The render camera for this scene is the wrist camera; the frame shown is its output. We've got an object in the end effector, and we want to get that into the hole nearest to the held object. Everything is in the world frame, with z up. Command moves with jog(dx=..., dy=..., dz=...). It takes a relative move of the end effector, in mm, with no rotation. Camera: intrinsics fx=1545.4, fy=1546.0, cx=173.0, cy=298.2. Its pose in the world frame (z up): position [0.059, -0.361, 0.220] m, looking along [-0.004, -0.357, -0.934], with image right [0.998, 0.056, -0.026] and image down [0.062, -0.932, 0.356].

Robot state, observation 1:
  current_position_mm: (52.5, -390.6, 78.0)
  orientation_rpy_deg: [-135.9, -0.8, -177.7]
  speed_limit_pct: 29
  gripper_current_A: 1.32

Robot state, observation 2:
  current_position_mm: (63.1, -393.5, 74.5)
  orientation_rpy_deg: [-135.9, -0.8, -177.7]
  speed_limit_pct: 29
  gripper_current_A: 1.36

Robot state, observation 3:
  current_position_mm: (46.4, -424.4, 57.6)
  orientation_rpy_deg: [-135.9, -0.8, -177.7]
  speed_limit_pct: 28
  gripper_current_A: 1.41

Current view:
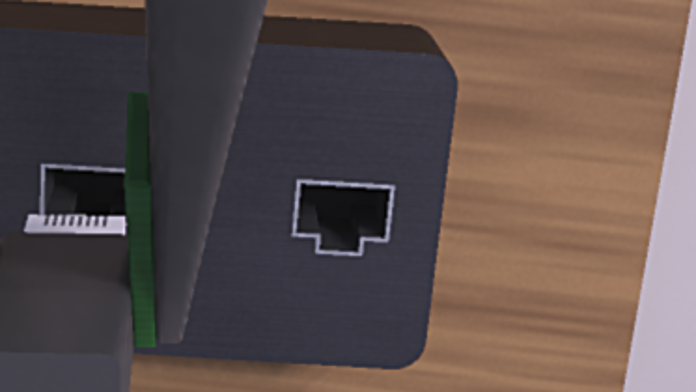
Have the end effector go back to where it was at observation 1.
jog(dx=6.1, dy=33.8, dz=20.4)
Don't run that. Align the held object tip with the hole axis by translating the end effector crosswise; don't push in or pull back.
jog(dx=0.0, dy=0.1, dz=0.0)
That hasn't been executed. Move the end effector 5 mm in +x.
jog(dx=5.0, dy=0.0, dz=0.0)
